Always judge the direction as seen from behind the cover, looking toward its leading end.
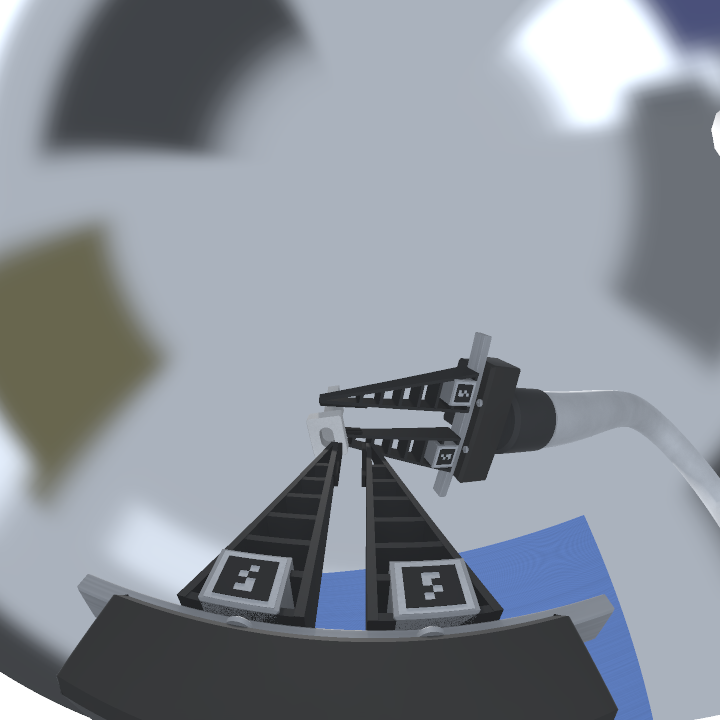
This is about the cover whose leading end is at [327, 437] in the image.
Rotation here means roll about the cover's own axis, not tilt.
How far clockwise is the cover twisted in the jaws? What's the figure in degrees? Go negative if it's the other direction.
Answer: 19
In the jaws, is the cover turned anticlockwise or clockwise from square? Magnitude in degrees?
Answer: Clockwise, 19°
